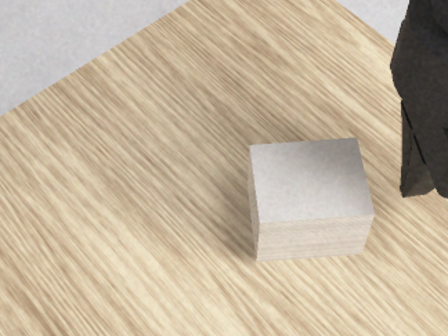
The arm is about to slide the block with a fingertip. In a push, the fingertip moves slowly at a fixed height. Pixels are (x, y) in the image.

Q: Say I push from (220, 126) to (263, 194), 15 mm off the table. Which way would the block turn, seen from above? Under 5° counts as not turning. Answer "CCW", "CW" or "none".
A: CCW
